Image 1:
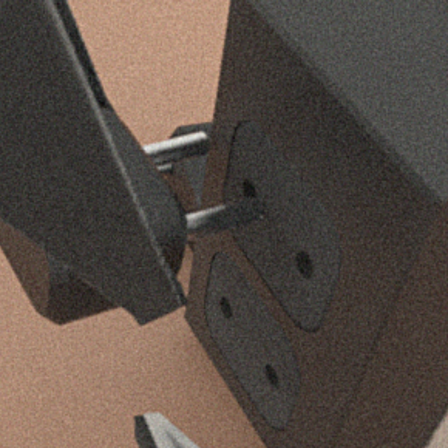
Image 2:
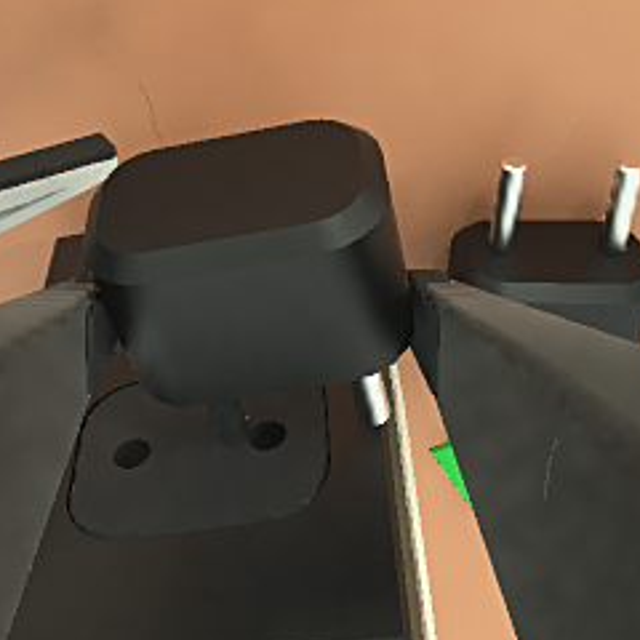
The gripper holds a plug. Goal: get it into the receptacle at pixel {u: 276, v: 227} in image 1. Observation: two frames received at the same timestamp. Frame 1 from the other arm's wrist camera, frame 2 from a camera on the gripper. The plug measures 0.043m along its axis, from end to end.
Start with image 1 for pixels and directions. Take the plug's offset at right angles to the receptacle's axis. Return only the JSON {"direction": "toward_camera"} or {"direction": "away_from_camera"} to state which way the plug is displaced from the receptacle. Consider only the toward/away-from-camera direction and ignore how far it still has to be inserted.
{"direction": "away_from_camera"}

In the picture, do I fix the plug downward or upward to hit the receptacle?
Fix it downward in the picture.

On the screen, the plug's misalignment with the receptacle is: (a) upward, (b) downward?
(a) upward

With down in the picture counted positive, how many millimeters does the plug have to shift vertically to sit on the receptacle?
11.5 mm

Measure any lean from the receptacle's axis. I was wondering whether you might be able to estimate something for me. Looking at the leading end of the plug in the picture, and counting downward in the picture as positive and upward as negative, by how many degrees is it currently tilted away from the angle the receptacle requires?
+2°

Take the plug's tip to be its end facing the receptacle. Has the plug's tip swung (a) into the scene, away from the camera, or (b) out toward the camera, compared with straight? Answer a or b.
a
